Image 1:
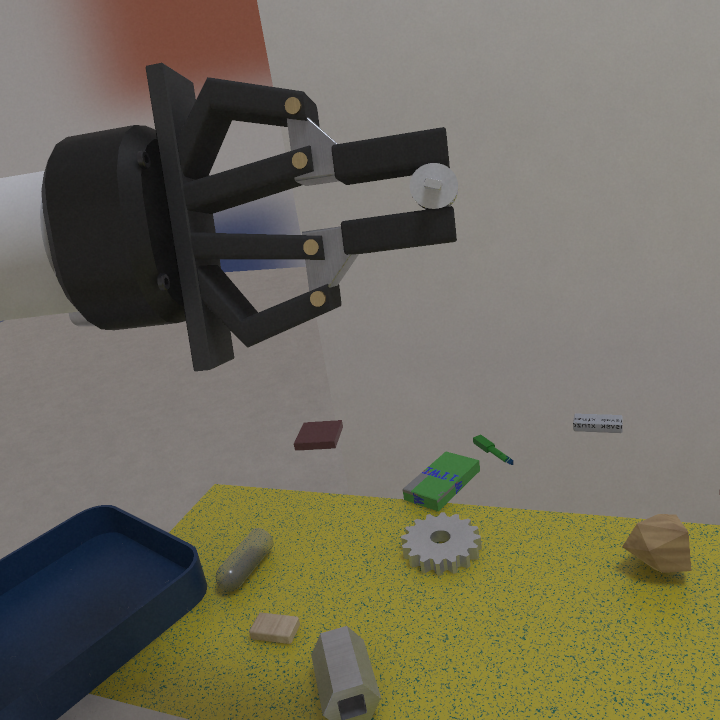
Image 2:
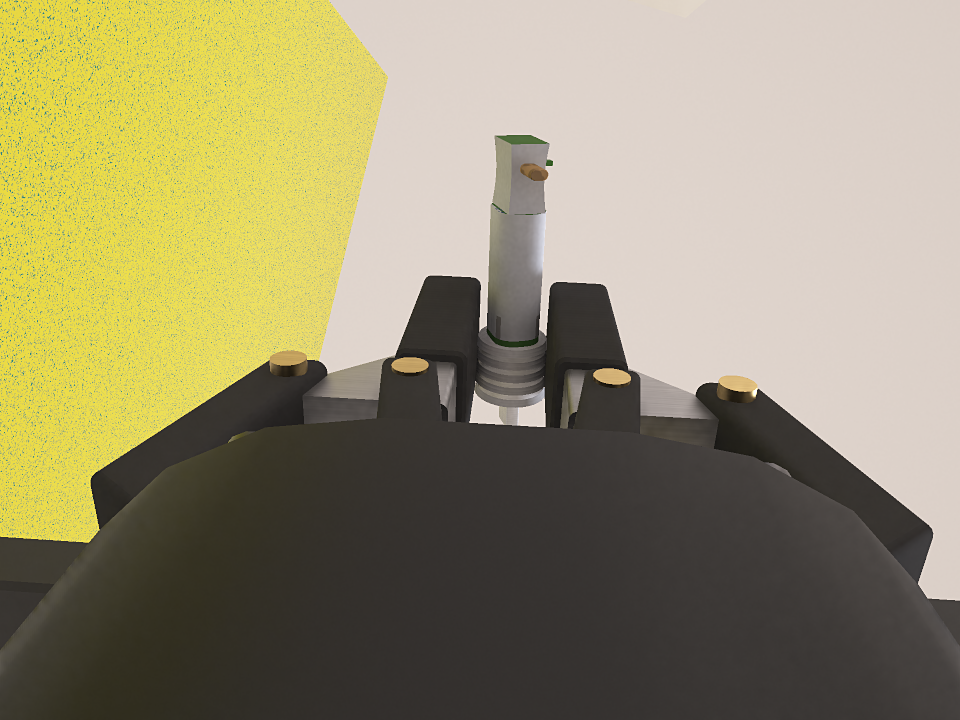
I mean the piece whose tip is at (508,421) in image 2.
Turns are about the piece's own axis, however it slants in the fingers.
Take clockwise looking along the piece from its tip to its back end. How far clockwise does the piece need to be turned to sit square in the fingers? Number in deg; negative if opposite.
-19
